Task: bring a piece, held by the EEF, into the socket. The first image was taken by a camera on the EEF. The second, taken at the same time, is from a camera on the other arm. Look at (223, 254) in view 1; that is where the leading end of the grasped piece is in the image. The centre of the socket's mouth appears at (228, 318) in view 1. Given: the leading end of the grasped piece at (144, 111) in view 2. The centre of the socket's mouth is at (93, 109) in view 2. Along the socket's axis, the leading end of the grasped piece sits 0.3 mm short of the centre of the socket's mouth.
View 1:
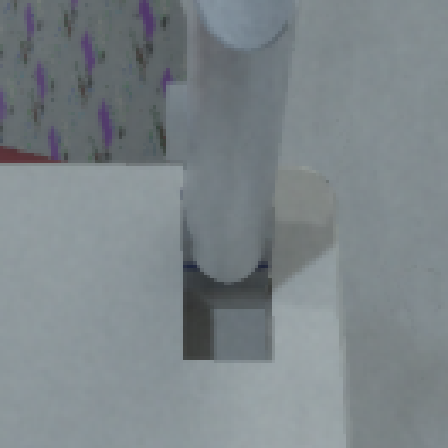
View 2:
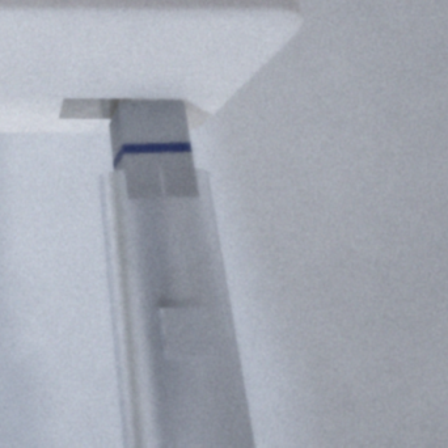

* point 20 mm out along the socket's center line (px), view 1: (244, 214)
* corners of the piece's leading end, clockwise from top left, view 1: (182, 217), (263, 217), (266, 292), (182, 292)
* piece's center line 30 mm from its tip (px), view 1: (238, 60)
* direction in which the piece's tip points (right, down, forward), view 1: [0.01, 0.50, 0.87]
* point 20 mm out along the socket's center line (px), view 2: (105, 306)
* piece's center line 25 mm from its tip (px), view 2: (178, 369)
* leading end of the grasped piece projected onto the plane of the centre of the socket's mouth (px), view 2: (144, 108)
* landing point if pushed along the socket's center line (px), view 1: (223, 255)

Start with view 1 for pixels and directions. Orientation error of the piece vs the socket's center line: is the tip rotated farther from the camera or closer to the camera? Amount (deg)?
closer, 1°

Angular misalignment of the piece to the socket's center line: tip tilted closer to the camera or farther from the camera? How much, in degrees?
closer, 1°

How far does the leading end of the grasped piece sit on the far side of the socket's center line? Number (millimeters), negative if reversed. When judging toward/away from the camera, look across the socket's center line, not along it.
+5

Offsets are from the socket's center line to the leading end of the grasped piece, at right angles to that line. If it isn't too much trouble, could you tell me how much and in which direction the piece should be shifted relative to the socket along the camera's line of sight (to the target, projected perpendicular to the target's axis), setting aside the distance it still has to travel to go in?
5 mm toward the camera

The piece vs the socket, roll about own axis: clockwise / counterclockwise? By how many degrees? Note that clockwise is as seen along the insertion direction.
0°
